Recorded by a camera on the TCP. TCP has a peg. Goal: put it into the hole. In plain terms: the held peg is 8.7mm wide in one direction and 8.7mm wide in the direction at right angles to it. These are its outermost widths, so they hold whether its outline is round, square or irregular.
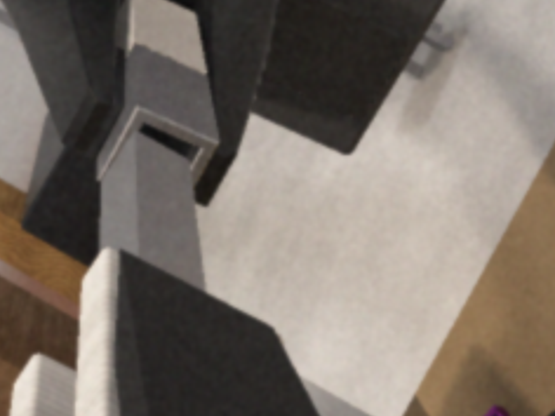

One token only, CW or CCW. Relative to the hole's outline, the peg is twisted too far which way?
CW
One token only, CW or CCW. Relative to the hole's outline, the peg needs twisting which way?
CCW
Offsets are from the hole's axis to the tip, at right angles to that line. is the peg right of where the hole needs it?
no
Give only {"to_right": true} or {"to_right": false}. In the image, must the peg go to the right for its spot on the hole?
{"to_right": true}
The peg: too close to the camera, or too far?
Too close
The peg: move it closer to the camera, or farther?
Farther
